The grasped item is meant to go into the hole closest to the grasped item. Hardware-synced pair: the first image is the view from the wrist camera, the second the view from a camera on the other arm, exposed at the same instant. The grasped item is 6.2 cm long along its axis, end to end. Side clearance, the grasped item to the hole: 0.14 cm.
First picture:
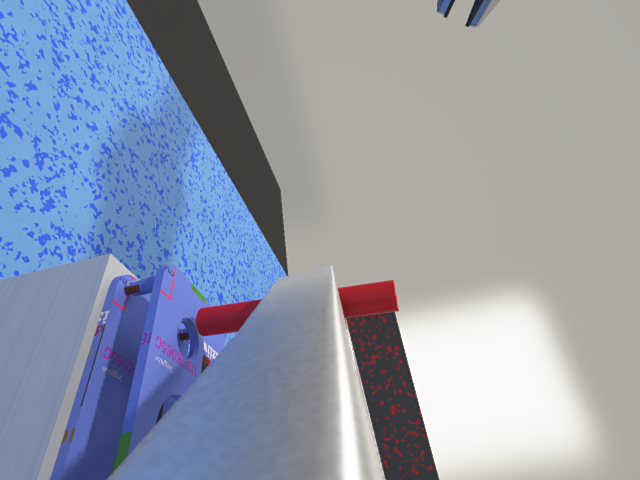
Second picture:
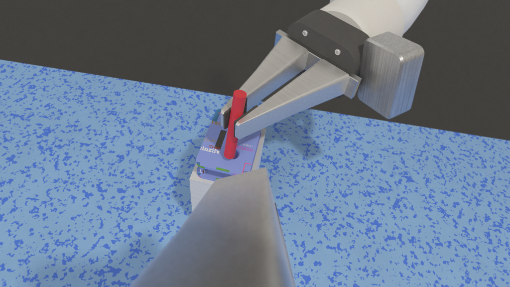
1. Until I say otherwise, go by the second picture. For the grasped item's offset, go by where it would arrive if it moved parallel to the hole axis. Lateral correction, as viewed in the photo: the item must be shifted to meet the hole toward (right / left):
Right

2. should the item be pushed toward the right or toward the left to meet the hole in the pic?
toward the right

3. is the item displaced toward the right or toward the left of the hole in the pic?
toward the left

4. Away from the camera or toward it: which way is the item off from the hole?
toward

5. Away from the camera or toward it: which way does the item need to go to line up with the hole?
away

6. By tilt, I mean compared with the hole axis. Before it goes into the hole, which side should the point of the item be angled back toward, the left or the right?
It should be angled back toward the right.

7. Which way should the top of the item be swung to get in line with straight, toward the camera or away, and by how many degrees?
Toward the camera, 5.6°

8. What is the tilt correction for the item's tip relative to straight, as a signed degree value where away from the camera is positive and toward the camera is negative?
+5.6°

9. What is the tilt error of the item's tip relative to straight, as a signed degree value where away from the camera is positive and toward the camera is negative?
-5.6°
